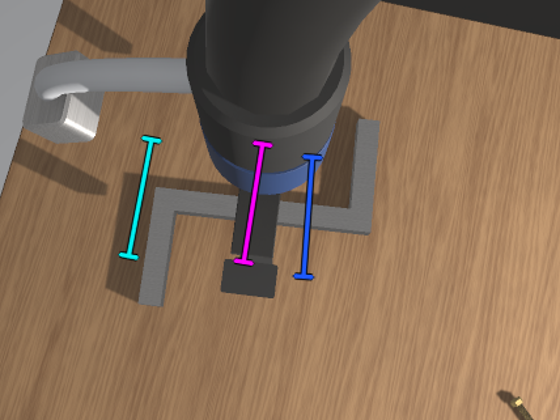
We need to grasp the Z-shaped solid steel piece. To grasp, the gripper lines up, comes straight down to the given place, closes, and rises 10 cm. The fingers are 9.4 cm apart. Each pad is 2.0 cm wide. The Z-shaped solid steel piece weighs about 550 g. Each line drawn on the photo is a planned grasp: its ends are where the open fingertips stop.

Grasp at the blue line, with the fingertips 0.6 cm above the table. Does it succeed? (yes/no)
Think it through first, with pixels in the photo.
Open fingertips: (303, 276) and (312, 157)
Way in: clear.
The fingers overlap it by 0.8 cm from their tips.
Width at the pads: 1.6 cm
Once gripped, the pads press on it head-on.
Weight: about 550 g
Center of mass: (262, 211), 3.5 cm horizontally from the middle of where it's gripped
The pads can hold that.
Answer: yes
